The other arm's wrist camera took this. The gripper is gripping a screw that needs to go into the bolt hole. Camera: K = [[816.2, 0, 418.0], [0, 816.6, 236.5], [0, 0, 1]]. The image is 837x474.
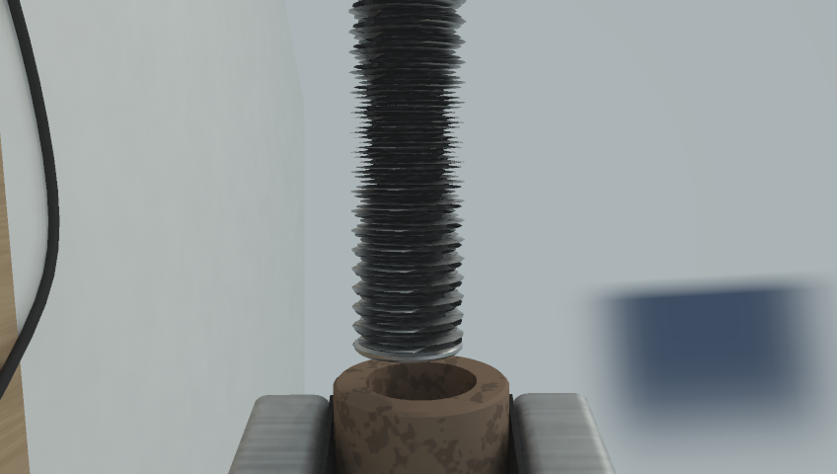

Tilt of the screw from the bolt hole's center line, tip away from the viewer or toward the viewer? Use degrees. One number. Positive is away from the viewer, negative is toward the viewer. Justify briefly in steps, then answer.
If it were straight, the screw would be seen about 72° from end-on
It's seen about 75° from end-on
Its back end leans 75 - 72 = 3° away from the viewer, so its tip points toward the viewer
Final answer: -3

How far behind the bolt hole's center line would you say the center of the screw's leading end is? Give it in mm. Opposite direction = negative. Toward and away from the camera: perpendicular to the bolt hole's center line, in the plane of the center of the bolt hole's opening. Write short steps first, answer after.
Tip at x=408, y=349, bolt hole at x=421, y=379
Gap along the axis ≈ 5.7 mm
Pushed straight in, it lands at x=408, y=399
Its miss has a component of 19.7 px toward the viewer
Scale that way ≈ 3.21 px/mm
Offset = 19.7 / 3.21 = 6.1 mm
Final answer: -6.1
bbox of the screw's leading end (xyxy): [354, 335, 462, 363]
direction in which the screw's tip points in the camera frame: [0.00, 0.99, 0.12]
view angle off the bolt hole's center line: 70°
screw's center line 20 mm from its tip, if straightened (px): x=406, y=160
